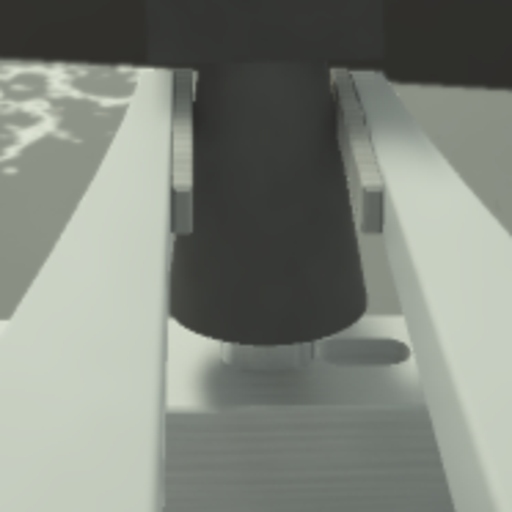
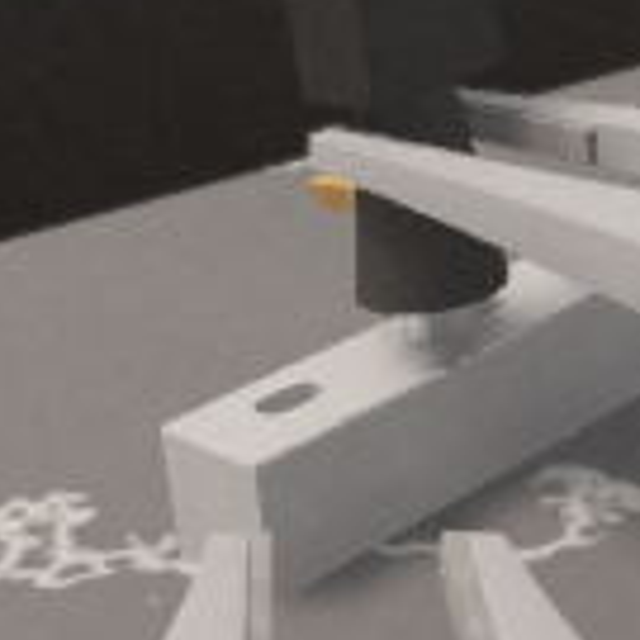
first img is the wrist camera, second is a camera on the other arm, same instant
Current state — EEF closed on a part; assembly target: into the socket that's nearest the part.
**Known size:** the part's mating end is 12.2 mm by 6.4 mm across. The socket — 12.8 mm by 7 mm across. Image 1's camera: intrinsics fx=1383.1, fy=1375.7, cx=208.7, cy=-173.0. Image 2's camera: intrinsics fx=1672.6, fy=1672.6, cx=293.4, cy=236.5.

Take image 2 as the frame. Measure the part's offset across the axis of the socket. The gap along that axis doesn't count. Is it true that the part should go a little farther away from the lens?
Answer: Yes
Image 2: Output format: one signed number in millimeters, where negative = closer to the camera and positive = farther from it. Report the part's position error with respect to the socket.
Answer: -12
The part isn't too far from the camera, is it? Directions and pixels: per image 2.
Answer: No, it isn't.
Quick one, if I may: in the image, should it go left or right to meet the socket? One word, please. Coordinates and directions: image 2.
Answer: right
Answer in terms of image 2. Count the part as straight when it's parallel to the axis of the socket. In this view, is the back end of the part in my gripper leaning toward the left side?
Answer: Yes
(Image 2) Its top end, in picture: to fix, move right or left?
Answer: right
